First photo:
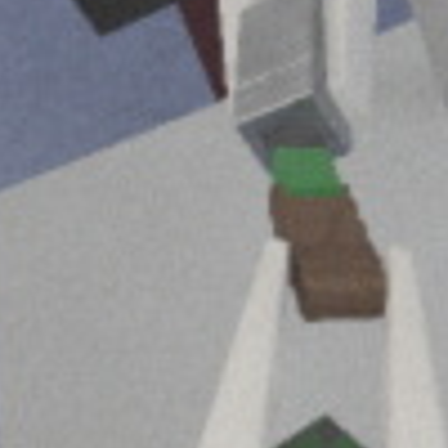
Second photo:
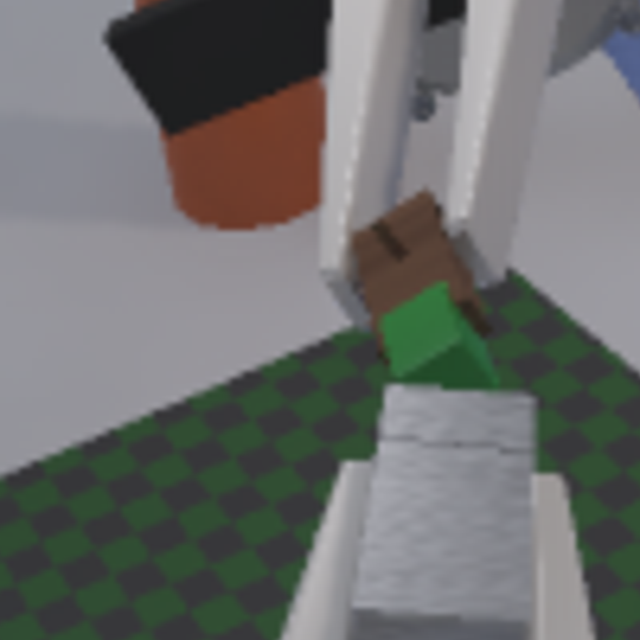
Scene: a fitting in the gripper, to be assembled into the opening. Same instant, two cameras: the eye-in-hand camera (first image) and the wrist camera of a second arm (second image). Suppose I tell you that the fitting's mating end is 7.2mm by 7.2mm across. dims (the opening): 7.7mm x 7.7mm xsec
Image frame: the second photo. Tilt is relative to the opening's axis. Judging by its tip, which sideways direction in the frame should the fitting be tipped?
Left
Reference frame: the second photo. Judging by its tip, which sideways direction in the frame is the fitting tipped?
Right
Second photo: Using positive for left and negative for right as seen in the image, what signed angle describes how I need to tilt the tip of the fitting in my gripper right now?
13°
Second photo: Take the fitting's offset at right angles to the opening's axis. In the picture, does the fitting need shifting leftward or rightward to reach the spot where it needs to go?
It needs shifting rightward.
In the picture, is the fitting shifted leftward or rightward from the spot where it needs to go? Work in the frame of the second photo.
It's shifted leftward.
